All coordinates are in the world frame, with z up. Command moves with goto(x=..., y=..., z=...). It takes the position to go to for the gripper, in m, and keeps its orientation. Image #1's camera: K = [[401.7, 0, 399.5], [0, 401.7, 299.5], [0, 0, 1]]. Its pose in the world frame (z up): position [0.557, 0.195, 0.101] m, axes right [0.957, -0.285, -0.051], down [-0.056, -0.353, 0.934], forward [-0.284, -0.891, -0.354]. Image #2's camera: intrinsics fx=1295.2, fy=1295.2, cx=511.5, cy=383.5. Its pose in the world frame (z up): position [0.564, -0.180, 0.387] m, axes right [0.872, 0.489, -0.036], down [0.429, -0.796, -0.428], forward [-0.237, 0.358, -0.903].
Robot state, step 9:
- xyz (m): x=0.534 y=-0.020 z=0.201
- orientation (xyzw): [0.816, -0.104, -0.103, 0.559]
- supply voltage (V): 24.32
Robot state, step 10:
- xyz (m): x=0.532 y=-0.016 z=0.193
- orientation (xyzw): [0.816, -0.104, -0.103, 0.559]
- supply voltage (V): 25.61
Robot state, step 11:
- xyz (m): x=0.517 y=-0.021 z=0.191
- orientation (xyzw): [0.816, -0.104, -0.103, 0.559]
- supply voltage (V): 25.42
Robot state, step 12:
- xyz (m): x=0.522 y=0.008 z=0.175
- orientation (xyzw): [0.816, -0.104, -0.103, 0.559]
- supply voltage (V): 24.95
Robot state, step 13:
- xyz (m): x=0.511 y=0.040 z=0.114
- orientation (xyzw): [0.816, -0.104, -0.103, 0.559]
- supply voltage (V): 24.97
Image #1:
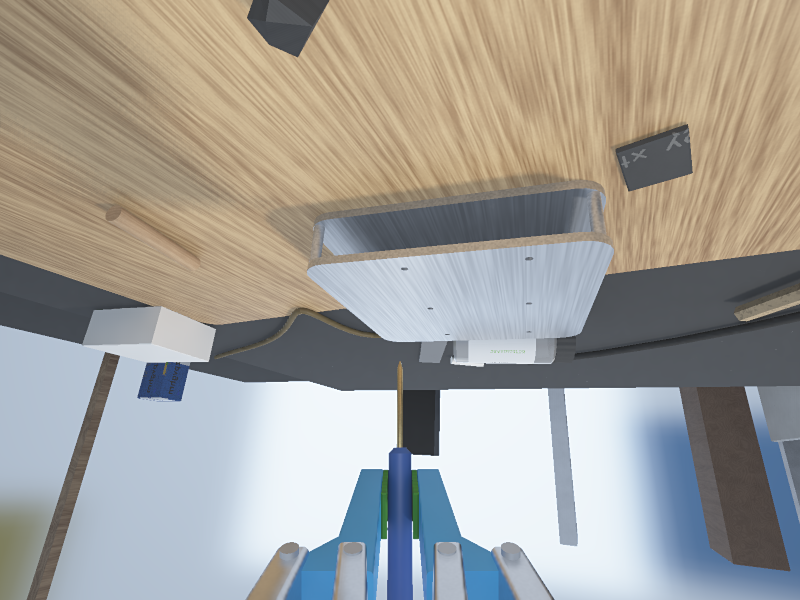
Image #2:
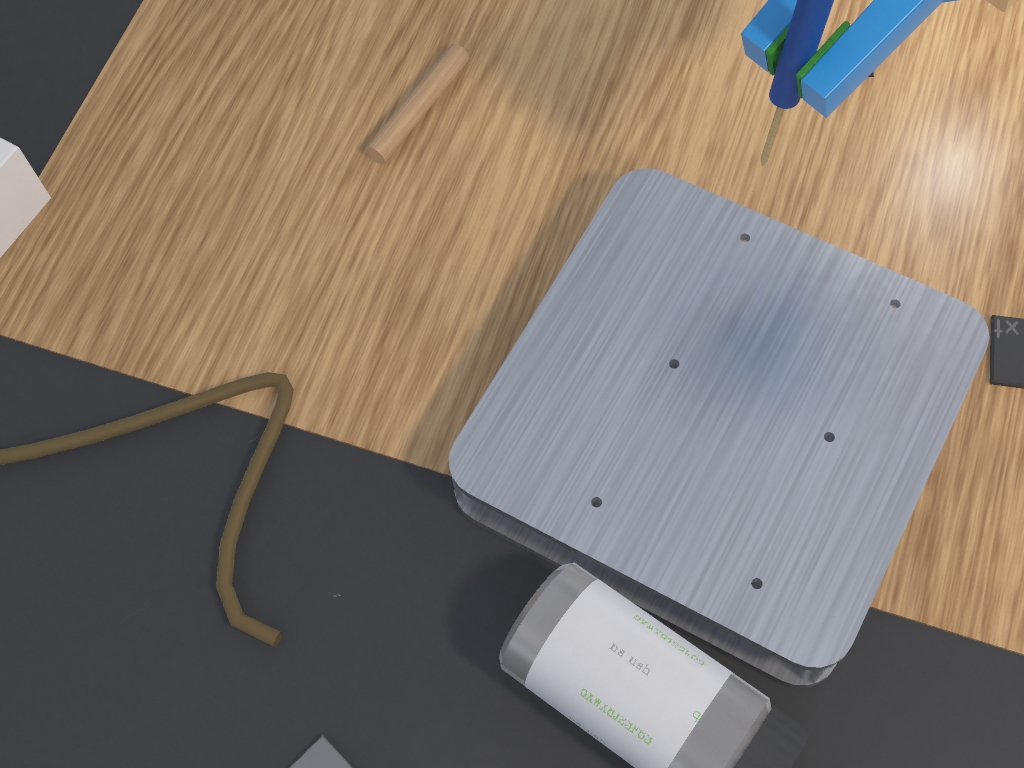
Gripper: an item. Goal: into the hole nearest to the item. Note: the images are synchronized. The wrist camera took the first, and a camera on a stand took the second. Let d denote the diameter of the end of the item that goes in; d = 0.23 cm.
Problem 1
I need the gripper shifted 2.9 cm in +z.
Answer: goto(x=0.511, y=0.040, z=0.143)
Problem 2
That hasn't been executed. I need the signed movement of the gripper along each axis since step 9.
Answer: x=-0.023 y=0.060 z=-0.087
